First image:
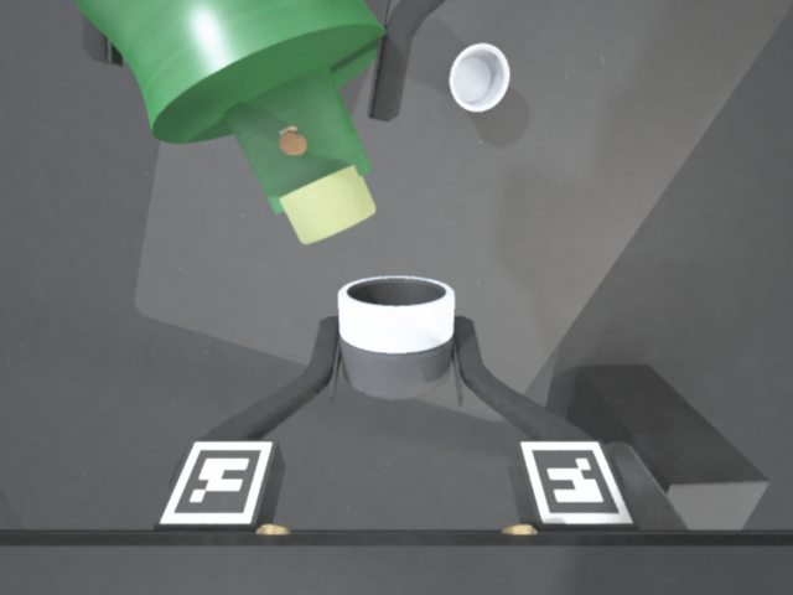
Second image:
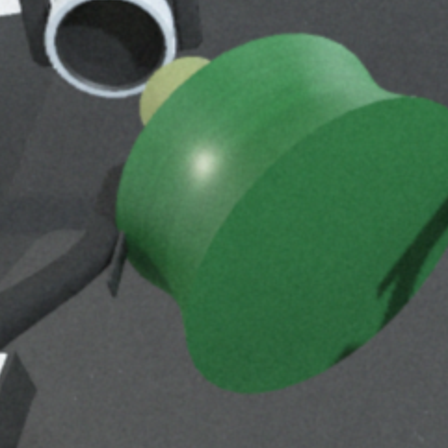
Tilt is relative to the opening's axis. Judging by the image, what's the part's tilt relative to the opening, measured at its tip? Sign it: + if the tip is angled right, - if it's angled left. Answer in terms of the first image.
23°
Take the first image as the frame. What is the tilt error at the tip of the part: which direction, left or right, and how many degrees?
Right, 23°
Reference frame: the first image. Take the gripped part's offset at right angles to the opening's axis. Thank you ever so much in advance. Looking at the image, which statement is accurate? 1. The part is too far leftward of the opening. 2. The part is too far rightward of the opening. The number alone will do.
1
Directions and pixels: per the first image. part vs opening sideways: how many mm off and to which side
14.3 mm, left
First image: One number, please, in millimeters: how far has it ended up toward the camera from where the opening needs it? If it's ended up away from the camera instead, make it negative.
-8.5 mm
